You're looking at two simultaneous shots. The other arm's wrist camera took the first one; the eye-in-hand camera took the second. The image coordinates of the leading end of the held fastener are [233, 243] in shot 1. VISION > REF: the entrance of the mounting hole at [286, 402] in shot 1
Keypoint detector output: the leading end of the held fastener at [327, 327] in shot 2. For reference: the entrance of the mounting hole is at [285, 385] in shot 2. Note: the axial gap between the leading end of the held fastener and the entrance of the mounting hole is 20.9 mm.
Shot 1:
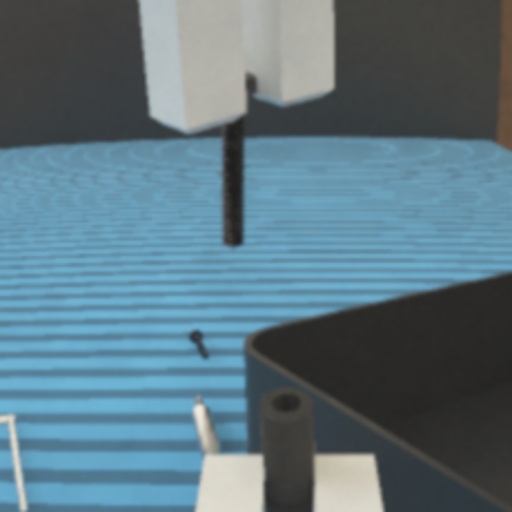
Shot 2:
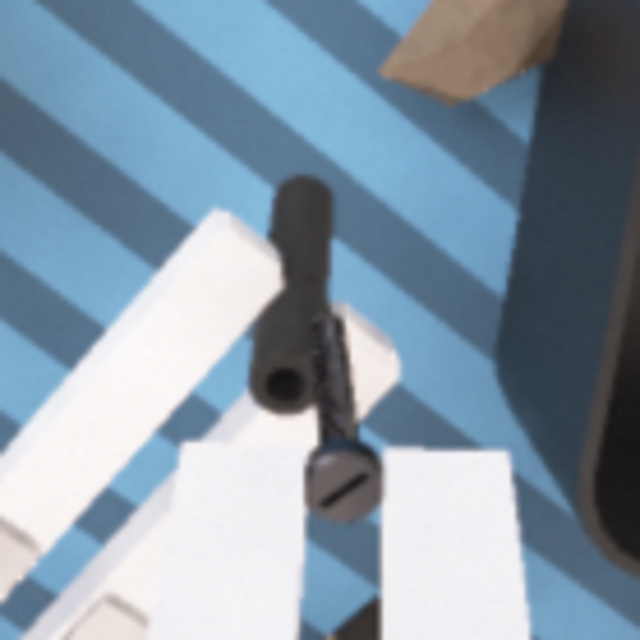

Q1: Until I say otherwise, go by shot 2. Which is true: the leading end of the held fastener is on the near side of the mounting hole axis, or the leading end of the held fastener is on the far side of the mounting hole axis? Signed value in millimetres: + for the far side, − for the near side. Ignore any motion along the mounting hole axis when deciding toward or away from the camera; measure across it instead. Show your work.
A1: Shot 2: tip at [327, 327], mounting hole at [285, 385]
Shot 1: tip at [233, 243], mounting hole at [286, 402]
Let g be the gap along the axis, d the offset away from shot 2's camera, and s the offset to the right in shot 2
s ≈ 4.2 mm
In shot 2 it looks -6.4 mm out along the axis: 0.52 g + 0.86 d - 0.02 s = -6.4
In shot 1 it looks 28.0 mm out along the axis: 0.78 g - 0.51 d + 0.37 s = 28.0
Solving: g = 20.9 mm, d = -20.0 mm
Final answer: -20.0
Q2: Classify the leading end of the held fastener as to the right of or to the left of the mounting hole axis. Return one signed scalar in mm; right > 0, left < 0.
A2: 4.2
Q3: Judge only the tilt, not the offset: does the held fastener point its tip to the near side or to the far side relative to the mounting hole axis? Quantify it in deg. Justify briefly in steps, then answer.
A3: If it were straight, the held fastener would be seen about 29° from end-on
It's seen about 29° from end-on
Its rear end leans 29 - 29 = 0°
Final answer: 0 degrees
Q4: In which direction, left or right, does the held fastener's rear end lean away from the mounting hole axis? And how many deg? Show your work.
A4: Tip at [327, 327]
20 mm back along its center line: [338, 430]
If it were straight, that would be at [321, 431]
The difference has a component of 16.5 px right
At about 10.72 px/mm, that's 16.5 / 10.72 = 1.5 mm
Its rear end leans asin(1.5 / 20) = 4° that way, so its tip points left
Final answer: 4 degrees right
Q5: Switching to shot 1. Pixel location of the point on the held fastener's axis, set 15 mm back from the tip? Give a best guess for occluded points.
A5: [233, 162]
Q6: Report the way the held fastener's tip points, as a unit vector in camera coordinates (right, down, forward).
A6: [-0.03, 0.83, 0.56]
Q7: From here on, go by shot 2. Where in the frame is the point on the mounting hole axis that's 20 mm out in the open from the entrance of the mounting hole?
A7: [276, 478]
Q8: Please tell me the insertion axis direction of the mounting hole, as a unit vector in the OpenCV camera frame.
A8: [0.02, -0.45, 0.89]
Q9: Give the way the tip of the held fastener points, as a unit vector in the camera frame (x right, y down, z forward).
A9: [-0.06, -0.45, 0.89]
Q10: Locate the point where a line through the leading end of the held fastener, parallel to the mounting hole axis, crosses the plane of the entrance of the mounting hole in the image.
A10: [332, 240]
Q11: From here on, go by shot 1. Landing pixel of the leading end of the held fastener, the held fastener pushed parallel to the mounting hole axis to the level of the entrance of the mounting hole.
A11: [240, 342]
